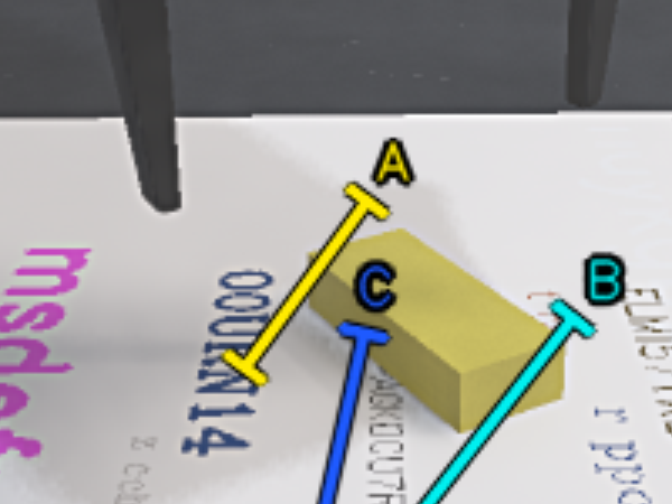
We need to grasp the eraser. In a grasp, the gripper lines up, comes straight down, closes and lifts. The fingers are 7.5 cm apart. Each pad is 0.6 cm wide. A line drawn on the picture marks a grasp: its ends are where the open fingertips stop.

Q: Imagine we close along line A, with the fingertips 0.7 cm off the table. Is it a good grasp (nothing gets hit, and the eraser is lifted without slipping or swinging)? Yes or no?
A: No
